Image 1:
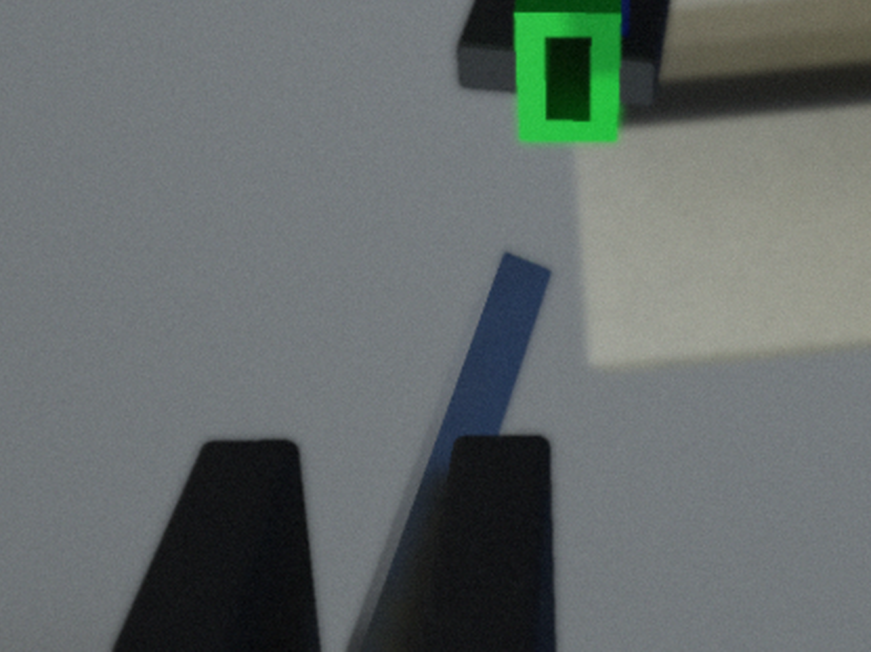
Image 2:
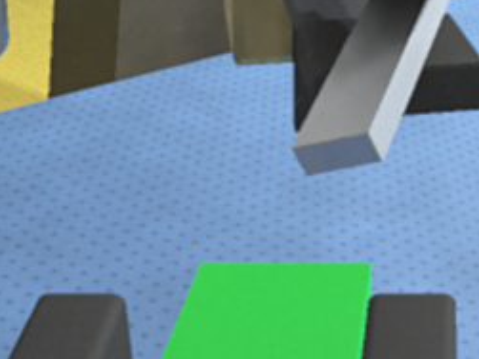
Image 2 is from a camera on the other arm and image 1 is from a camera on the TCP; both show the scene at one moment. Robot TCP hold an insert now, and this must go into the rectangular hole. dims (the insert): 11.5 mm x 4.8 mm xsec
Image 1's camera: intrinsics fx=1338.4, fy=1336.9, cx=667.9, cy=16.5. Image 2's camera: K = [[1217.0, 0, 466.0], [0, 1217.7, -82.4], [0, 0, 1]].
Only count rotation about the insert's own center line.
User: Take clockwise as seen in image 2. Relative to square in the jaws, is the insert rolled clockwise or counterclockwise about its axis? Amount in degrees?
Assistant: counterclockwise, 20.3°
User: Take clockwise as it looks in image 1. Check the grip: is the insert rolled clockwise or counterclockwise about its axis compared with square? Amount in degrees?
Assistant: clockwise, 20.3°
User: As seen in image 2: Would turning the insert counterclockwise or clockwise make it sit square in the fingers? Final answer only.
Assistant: clockwise
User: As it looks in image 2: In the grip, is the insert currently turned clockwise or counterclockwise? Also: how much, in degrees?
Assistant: counterclockwise, 20.3°
